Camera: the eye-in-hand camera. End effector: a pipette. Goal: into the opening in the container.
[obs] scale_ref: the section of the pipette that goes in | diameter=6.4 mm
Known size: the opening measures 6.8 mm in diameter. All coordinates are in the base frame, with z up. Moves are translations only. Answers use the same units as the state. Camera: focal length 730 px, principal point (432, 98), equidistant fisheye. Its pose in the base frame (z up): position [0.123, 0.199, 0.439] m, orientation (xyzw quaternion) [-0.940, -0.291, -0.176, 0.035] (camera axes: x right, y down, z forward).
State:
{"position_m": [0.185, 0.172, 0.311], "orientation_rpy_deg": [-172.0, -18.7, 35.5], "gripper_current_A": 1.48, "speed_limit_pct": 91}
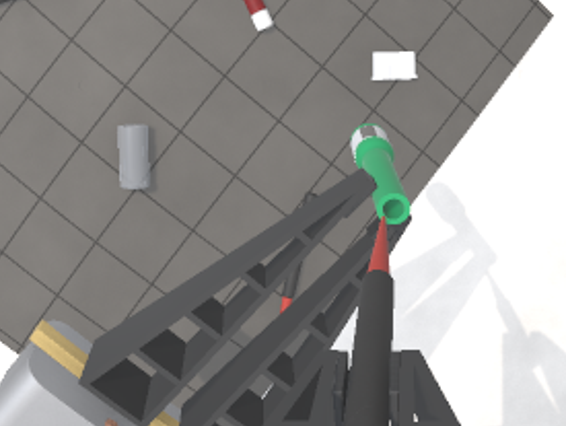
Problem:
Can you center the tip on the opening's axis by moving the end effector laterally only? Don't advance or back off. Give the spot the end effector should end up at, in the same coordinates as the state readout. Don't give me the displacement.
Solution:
[0.186, 0.176, 0.312]
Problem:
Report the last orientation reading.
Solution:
[-172.0, -18.7, 35.5]
